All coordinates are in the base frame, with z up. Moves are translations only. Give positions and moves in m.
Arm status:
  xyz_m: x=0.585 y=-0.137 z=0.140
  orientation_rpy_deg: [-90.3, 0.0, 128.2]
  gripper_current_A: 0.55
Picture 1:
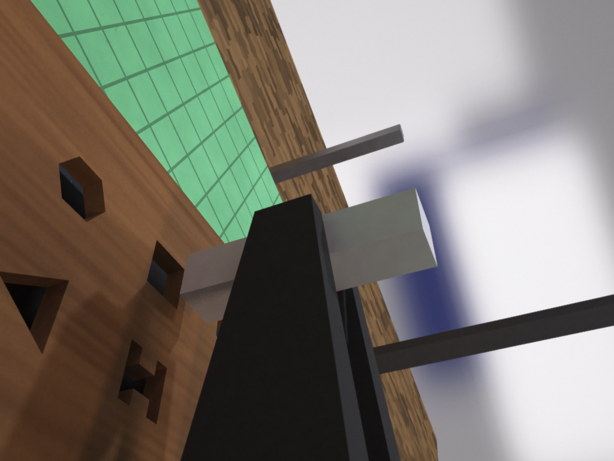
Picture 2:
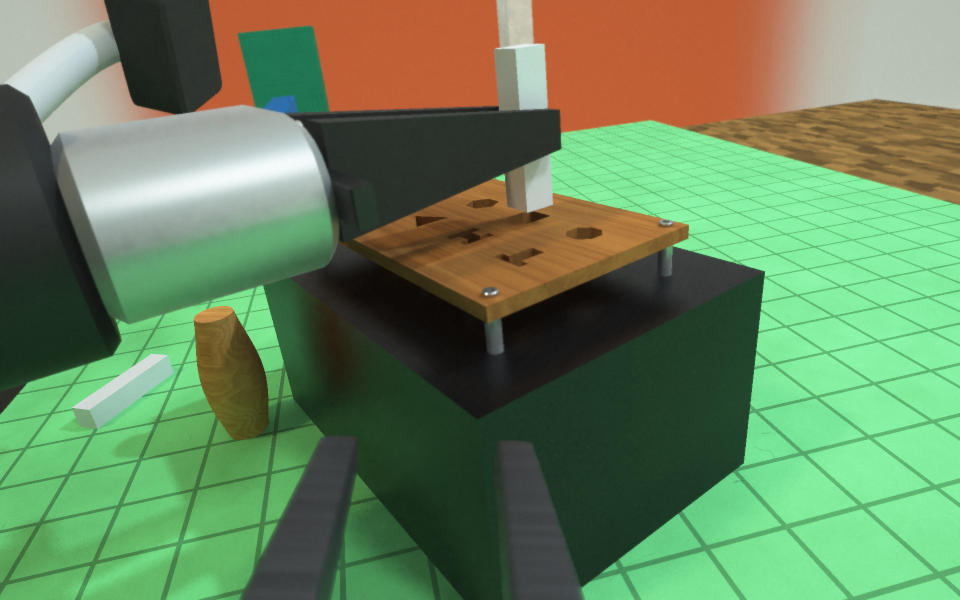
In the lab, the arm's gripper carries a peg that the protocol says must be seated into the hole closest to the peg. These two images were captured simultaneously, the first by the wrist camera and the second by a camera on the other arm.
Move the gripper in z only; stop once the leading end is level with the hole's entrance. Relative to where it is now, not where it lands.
x=0.000 y=0.000 z=-0.006

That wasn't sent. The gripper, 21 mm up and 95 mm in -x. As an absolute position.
x=0.490 y=-0.137 z=0.161
